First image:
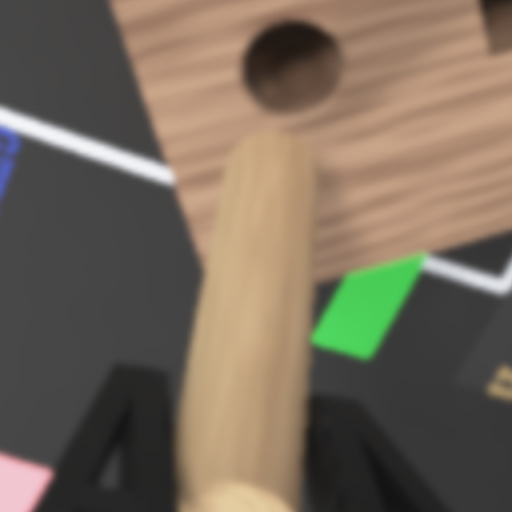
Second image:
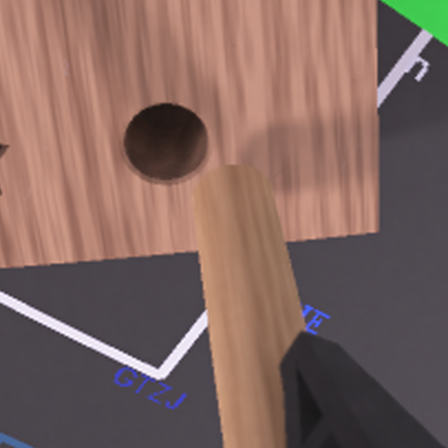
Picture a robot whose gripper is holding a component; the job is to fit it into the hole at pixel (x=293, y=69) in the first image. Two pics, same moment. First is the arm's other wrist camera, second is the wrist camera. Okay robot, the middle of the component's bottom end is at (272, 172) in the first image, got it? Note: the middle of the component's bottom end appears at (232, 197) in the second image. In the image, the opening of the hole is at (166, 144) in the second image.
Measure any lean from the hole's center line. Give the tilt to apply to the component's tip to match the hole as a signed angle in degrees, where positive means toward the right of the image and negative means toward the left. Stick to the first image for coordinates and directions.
-8°
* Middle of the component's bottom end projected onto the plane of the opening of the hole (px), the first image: (268, 142)
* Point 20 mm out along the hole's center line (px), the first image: (309, 142)
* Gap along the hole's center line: 8.1 mm
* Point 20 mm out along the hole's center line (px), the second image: (167, 209)
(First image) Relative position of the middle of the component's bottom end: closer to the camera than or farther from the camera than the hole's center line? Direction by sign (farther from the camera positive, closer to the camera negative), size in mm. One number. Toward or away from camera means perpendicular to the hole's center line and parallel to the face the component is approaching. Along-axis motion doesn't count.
+9.5
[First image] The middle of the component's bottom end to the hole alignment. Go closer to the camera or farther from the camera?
Closer
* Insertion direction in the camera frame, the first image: [-0.02, -0.38, 0.92]
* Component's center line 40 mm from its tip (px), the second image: (271, 406)
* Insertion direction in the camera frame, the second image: [-0.09, -0.41, 0.91]
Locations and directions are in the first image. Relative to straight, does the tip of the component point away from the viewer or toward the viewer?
toward
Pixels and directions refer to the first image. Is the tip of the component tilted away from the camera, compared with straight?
No
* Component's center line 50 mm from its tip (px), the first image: (234, 477)
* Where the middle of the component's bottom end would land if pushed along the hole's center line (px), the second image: (229, 172)
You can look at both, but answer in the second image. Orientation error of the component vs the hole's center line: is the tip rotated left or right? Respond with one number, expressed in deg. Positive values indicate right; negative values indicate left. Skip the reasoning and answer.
-2
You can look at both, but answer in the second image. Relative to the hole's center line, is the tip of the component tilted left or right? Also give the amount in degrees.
Left, 2°
